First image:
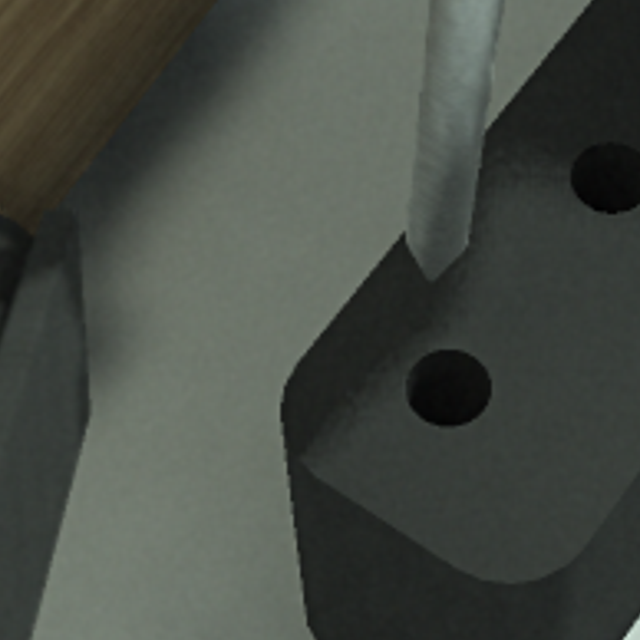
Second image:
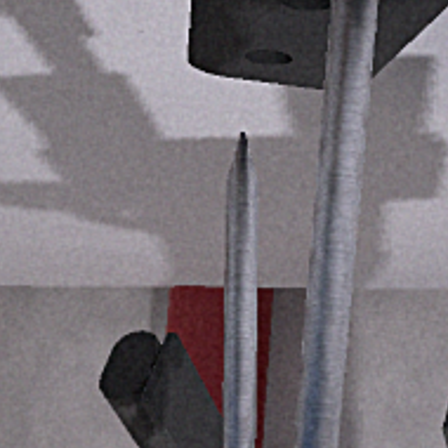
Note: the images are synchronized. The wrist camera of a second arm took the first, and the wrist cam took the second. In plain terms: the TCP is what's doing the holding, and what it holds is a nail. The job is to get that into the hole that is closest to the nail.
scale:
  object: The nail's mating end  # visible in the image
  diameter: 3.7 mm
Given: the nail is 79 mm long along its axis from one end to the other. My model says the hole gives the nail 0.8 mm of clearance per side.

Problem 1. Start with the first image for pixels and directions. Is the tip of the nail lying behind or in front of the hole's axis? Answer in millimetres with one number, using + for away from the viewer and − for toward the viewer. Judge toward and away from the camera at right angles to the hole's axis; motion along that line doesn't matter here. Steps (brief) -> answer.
The first image: tip at (431, 277), hole at (448, 387)
The second image: tip at (242, 132), hole at (268, 57)
Let g be the gap along the axis, d the offset away from the first image's camera, and s the offset to the right in the first image
s ≈ -1.0 mm
In the first image it looks 6.7 mm out along the axis: 0.44 g + 0.9 d + 0.01 s = 6.7
In the second image it looks 7.9 mm out along the axis: 0.96 g - 0.26 d - 0.12 s = 7.9
Solving: g = 8.9 mm, d = 3.1 mm
=> 3.1
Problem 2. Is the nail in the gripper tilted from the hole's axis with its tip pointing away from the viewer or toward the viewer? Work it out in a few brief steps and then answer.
If it were straight, the nail would be seen about 28° from end-on
It's seen about 27° from end-on
Its tail end leans 28 - 27 = 1° toward the viewer, so its tip points away from the viewer
=> away
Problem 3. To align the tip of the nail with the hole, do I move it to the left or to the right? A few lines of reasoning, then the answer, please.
Tip at (431, 277), hole at (448, 387)
Gap along the axis ≈ 9.0 mm
Pushed straight in, it lands at (432, 344)
Its miss has a component of 16.1 px to the left
Scale that way ≈ 15.87 px/mm
Offset = 16.1 / 15.87 = 1.0 mm
=> right
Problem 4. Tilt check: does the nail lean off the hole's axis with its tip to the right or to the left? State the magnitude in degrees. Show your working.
Tip at (431, 277)
20 mm back along its center line: (452, 112)
If it were straight, that would be at (429, 101)
The difference has a component of 22.7 px to the right
At about 18.57 px/mm, that's 22.7 / 18.57 = 1.2 mm
Its tail end leans asin(1.2 / 20) = 3° that way, so its tip points to the left
=> 3 degrees left
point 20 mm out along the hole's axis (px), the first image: (448, 232)
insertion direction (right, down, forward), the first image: [-0.01, 0.50, 0.87]
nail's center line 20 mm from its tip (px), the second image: (240, 313)
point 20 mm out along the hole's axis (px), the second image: (254, 237)
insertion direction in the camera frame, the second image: [0.08, -0.99, -0.10]
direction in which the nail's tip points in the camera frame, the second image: [0.01, -0.99, -0.10]
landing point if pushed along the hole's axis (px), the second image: (249, 49)
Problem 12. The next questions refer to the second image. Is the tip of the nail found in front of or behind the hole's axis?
in front
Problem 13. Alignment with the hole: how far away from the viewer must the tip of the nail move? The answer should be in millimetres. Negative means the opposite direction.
2.3
